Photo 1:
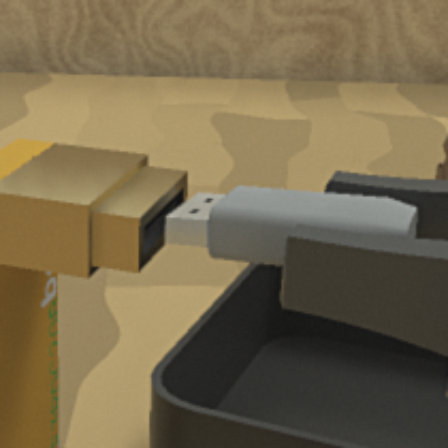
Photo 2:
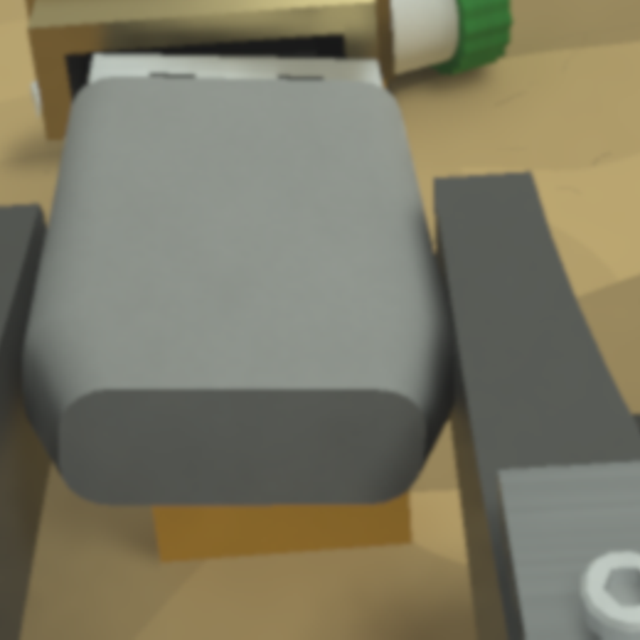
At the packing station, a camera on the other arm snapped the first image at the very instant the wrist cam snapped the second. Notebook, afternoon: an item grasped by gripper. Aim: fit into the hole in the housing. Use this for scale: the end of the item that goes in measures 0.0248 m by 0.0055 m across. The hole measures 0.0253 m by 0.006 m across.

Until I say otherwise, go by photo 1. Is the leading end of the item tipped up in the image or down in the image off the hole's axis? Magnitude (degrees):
Down, 3°

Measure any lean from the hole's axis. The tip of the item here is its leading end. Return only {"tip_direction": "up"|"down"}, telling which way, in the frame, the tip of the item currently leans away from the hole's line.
{"tip_direction": "down"}

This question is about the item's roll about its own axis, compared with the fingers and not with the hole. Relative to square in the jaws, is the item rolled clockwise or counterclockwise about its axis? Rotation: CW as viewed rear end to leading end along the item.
Clockwise

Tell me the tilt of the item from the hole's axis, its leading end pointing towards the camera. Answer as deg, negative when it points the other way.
1

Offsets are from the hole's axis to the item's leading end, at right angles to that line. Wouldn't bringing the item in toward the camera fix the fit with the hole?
Yes

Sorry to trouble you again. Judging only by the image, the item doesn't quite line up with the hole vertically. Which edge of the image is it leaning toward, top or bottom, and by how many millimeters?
Top, 1.2 mm

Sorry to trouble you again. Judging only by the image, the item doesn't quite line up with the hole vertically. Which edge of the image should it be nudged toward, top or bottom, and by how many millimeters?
Bottom, 1.2 mm

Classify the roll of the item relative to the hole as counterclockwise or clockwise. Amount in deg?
Clockwise, 7°
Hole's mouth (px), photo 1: (164, 219)
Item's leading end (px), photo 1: (181, 216)
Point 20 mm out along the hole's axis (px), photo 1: (257, 233)
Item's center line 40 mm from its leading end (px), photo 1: (376, 234)
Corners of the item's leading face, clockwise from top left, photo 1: (164, 216), (197, 192), (196, 216), (164, 243)
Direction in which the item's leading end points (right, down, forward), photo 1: [-0.94, -0.09, 0.34]
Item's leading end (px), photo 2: (235, 84)
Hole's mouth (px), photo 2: (207, 72)
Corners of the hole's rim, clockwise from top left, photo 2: (63, 54), (344, 32), (348, 90), (73, 111)
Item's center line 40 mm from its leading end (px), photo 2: (241, 375)
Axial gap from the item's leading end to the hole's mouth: 2.9 mm
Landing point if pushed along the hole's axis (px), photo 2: (236, 68)
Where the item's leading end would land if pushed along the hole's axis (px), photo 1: (168, 214)
